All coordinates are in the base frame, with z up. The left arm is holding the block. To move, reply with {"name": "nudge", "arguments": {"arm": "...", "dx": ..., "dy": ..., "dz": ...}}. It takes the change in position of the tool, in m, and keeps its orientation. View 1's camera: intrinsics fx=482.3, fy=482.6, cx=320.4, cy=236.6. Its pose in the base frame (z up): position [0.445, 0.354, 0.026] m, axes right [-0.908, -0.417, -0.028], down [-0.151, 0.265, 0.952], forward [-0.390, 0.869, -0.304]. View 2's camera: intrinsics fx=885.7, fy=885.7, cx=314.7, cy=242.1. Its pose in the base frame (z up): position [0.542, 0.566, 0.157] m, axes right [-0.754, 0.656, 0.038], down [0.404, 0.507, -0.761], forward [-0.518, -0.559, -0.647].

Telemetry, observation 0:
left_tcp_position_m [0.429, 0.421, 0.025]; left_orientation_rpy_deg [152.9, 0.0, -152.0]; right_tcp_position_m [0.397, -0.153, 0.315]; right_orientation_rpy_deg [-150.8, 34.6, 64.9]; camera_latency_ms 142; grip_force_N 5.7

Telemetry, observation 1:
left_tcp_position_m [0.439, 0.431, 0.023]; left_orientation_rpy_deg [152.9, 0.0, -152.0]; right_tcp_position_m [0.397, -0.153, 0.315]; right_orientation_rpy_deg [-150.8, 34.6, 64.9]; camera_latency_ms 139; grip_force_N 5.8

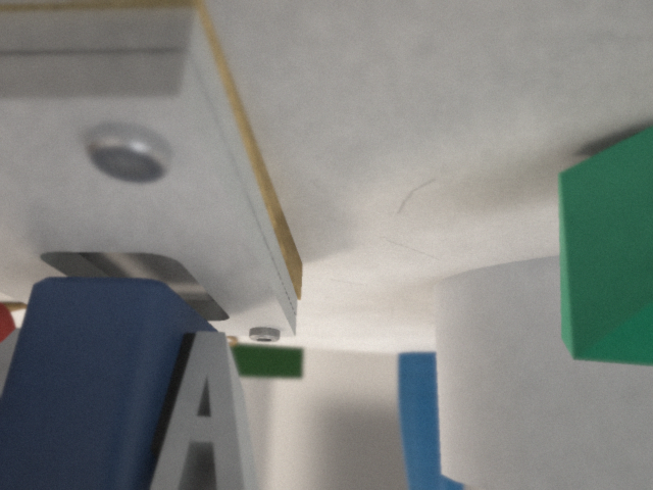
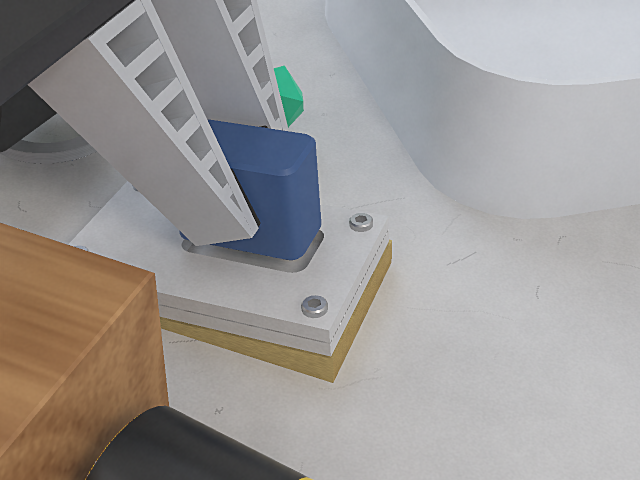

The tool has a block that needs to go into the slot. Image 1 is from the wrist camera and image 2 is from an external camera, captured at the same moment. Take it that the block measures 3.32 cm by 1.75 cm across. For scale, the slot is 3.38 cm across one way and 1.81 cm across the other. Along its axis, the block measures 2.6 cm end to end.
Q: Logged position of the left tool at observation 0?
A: [0.429, 0.421, 0.025]

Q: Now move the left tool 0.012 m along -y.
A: {"name": "nudge", "arguments": {"arm": "left", "dx": 0.000, "dy": -0.012, "dz": 0.000}}

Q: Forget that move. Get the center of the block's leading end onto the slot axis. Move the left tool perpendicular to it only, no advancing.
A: {"name": "nudge", "arguments": {"arm": "left", "dx": 0.000, "dy": 0.000, "dz": 0.000}}

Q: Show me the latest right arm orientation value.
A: [-150.8, 34.6, 64.9]
